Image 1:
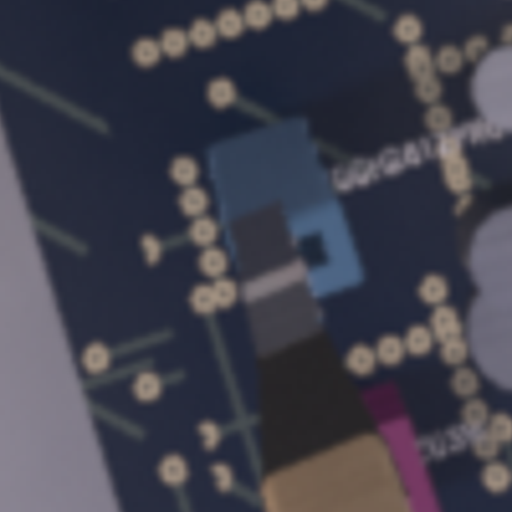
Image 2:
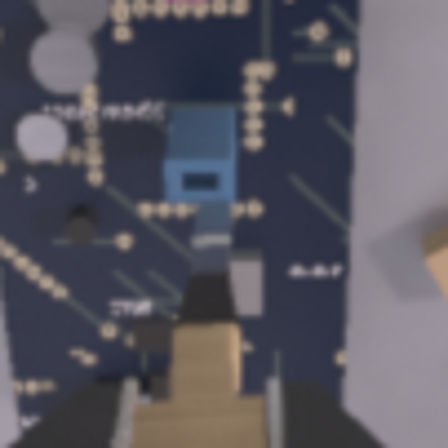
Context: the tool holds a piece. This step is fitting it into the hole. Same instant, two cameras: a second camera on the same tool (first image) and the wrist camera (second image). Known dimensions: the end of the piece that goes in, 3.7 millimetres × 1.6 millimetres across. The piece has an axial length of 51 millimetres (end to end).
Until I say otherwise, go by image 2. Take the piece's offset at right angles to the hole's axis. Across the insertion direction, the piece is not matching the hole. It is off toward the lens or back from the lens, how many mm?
Back from the lens, 3 mm.
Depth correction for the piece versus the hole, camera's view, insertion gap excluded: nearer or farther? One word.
nearer
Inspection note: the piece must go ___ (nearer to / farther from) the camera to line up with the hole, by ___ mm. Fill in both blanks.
Nearer to, 3 mm
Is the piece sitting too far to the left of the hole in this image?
No
